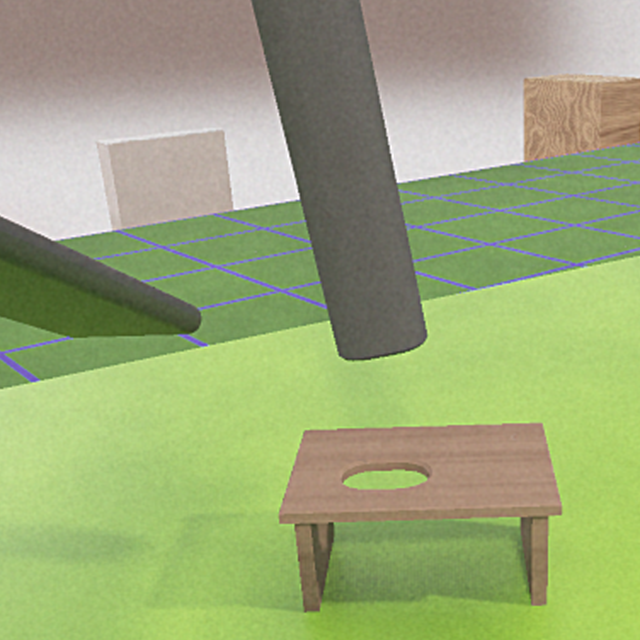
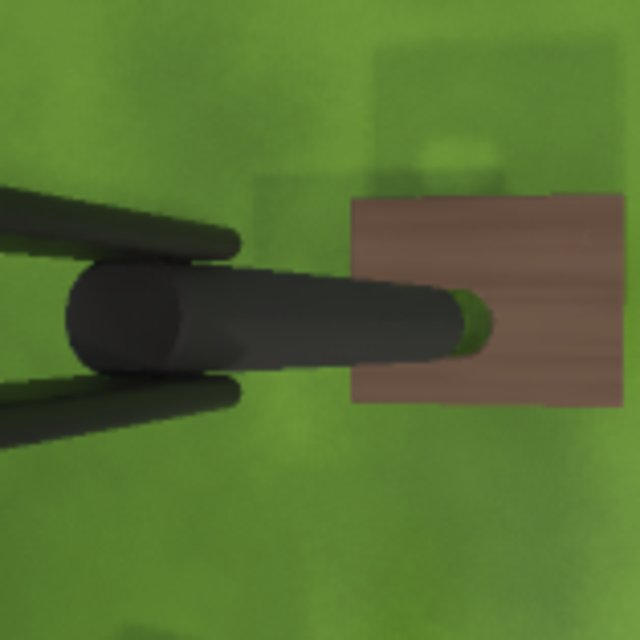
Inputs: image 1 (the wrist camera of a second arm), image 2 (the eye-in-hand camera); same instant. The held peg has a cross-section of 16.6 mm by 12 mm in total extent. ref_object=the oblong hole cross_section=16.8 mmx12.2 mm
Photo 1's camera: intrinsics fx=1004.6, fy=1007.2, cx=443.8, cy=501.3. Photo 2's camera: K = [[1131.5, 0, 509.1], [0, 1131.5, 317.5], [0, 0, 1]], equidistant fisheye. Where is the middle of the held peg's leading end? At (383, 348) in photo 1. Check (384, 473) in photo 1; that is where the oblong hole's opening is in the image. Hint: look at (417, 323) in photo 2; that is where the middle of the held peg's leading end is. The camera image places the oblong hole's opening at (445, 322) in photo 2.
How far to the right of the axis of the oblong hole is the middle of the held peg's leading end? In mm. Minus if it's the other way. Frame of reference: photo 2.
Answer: 1.3
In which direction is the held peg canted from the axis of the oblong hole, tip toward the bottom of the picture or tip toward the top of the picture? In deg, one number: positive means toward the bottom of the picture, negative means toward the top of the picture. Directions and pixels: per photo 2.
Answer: 1
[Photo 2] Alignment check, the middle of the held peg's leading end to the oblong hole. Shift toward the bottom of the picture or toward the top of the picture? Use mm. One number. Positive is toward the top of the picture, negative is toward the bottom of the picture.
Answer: 0.1
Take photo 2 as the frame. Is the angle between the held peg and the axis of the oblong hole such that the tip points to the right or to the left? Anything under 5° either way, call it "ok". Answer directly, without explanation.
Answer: Right
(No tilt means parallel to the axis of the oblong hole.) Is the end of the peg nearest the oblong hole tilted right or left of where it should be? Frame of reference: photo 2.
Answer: right
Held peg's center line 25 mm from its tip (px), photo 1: (352, 207)
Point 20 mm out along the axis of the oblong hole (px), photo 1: (378, 373)
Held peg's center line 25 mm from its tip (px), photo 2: (346, 322)
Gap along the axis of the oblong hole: 24.8 mm
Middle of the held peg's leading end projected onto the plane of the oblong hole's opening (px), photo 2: (452, 323)
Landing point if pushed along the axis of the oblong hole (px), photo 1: (391, 473)
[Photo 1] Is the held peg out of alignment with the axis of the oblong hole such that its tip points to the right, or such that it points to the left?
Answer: Right
